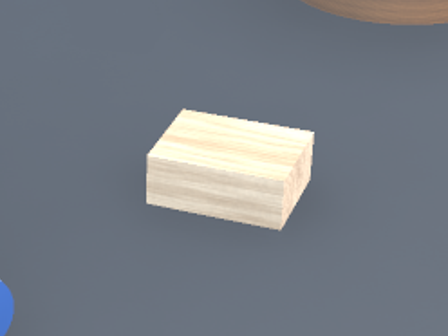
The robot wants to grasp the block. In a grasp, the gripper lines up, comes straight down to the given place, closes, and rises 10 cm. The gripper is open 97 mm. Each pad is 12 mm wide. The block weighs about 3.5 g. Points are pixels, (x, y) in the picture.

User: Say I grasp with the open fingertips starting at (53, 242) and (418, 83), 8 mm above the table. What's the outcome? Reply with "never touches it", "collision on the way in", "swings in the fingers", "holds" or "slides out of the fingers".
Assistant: holds
